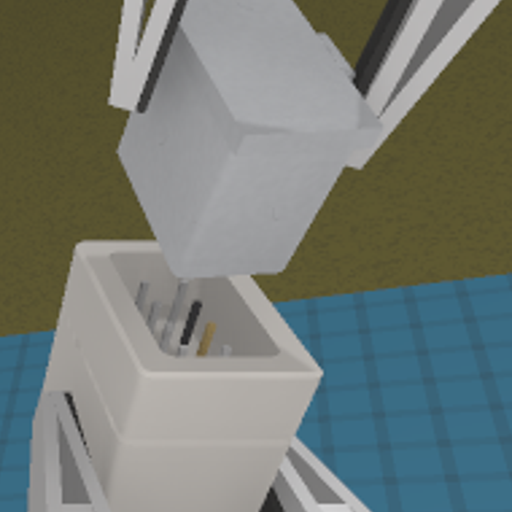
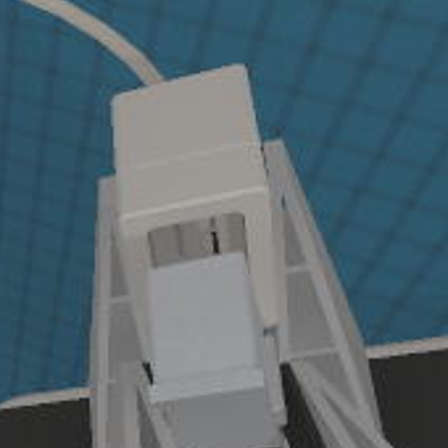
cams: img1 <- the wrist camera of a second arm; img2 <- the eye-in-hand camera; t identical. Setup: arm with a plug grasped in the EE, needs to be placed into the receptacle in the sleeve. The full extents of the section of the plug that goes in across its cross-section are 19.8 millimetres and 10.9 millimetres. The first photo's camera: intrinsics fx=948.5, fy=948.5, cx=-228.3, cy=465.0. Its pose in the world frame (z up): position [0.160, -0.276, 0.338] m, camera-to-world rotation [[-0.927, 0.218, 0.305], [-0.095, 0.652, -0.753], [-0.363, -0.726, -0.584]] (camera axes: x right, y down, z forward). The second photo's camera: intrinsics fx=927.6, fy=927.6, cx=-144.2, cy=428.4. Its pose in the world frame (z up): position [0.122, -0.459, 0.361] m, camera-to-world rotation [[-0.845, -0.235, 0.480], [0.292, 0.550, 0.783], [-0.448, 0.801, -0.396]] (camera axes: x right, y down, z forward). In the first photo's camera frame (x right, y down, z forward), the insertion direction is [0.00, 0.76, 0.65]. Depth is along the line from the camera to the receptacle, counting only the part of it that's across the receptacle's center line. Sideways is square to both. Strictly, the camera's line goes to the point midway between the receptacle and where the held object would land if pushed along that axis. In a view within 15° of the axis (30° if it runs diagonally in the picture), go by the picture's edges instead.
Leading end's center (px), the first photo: (195, 208)
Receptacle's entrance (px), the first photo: (188, 300)
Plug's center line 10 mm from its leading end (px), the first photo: (234, 121)
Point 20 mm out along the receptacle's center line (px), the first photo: (253, 102)
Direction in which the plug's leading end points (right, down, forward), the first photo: [0.01, 0.57, 0.82]
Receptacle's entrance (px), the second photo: (202, 275)
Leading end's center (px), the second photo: (204, 296)
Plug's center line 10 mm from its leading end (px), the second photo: (213, 373)
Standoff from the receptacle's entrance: 7.7 mm
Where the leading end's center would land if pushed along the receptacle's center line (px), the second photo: (199, 250)
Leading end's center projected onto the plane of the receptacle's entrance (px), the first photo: (174, 276)
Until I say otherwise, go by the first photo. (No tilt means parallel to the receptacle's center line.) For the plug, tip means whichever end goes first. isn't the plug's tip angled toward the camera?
no
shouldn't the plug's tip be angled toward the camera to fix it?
yes
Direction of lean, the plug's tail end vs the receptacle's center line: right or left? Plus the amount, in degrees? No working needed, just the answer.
6° right
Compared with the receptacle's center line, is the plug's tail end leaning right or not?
Yes
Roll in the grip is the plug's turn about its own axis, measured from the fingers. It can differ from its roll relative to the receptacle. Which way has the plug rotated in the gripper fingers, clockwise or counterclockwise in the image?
Counterclockwise
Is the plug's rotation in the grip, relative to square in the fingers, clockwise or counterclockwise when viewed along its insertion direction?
Counterclockwise
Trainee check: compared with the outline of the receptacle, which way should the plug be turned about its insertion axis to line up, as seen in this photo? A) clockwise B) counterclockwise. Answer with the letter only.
A
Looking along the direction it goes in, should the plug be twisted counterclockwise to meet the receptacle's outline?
No.
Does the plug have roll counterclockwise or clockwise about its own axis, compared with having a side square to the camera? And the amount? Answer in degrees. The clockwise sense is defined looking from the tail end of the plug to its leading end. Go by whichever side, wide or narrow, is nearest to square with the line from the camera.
34° counterclockwise
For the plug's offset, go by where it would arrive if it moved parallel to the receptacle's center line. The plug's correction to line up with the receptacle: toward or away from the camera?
Toward
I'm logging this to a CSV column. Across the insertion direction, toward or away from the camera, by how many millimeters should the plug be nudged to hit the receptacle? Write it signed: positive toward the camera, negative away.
4.3
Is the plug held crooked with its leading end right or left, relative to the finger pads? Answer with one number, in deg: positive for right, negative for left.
1
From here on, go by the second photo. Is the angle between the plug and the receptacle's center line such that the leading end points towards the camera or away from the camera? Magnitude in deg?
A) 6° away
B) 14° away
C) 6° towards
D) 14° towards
D
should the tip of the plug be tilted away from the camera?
yes
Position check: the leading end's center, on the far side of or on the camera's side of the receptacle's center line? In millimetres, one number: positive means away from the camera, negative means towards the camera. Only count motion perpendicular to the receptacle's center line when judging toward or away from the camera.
-4.8
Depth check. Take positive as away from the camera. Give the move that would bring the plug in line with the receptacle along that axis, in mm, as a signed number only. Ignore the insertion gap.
+4.8
